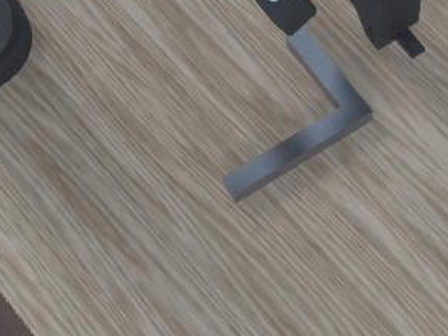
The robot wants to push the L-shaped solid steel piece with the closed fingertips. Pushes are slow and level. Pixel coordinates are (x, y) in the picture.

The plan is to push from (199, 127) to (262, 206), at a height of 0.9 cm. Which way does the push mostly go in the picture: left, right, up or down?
down

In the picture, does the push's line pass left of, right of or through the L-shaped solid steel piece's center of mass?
Left of it

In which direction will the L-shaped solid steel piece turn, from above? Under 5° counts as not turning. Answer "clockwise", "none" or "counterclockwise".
counterclockwise
